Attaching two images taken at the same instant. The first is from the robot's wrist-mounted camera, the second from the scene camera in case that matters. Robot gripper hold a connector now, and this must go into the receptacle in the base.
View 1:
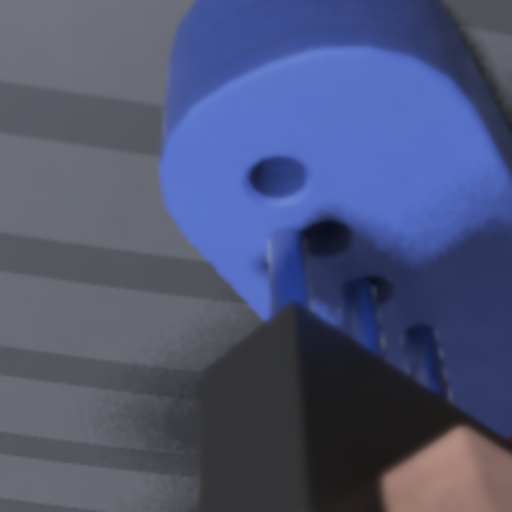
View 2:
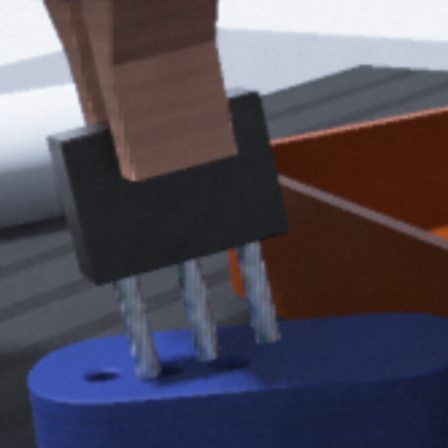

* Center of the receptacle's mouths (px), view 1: x=326, y=243
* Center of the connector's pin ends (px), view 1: x=356, y=292
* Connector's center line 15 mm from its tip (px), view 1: x=376, y=428
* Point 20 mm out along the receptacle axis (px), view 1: x=348, y=457
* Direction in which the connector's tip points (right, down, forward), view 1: [-0.04, -0.51, 0.86]
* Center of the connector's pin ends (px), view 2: x=209, y=356
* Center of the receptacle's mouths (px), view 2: x=166, y=369
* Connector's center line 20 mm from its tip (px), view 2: x=172, y=203
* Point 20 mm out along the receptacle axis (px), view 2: x=148, y=215
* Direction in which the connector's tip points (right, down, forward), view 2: [0.21, 0.93, 0.31]
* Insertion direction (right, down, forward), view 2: [0.08, 0.92, 0.38]
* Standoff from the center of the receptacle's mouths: 1.2 mm
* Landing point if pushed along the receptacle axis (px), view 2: x=210, y=365
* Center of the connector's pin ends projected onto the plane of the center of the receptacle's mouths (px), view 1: x=355, y=282
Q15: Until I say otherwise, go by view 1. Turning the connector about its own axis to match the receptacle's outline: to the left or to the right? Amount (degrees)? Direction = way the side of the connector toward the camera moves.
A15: Right, 17°
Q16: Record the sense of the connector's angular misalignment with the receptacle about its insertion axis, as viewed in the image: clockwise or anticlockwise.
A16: anticlockwise
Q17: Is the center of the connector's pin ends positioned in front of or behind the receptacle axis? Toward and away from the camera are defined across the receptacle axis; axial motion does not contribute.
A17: Behind
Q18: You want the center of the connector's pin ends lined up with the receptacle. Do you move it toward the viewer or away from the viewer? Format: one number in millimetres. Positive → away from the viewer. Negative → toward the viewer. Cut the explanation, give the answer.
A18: -5.2
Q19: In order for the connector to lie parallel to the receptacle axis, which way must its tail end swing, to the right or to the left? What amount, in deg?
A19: Left, 1°
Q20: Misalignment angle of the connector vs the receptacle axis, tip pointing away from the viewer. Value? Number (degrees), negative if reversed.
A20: 8
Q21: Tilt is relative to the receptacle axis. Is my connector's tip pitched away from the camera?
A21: Yes.
